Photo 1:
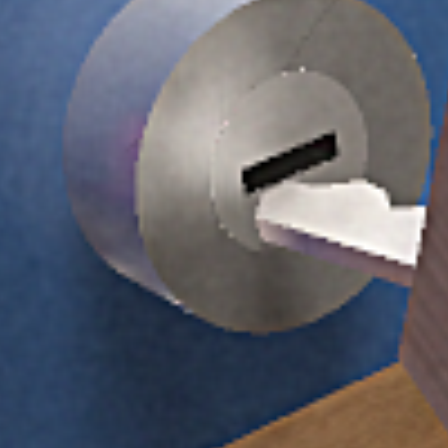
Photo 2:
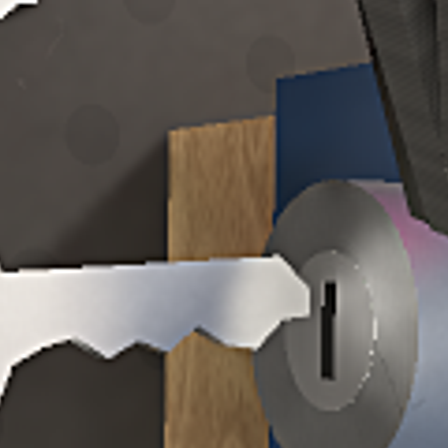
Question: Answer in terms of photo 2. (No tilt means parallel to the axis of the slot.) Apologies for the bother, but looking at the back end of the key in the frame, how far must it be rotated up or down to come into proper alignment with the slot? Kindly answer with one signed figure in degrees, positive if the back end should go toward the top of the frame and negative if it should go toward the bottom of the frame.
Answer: +4°

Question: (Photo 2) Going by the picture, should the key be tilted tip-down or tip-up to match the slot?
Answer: tip-down

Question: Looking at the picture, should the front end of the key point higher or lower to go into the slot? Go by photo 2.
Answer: lower

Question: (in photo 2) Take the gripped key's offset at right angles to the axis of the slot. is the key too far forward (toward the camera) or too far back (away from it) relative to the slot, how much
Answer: too far back, 1.4 mm

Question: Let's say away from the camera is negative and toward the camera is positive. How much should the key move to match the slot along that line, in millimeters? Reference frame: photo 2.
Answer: +1.4 mm

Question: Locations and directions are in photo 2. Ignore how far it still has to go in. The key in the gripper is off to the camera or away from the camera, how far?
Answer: Away from the camera, 1.4 mm.

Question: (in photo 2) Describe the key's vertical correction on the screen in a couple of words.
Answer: Move it down

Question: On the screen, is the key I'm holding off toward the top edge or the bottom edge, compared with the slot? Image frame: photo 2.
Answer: top

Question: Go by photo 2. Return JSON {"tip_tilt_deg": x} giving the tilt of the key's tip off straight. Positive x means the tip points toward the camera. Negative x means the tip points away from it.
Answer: {"tip_tilt_deg": -4}

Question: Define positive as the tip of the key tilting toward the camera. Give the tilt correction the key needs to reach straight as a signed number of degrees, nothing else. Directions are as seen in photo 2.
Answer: 4
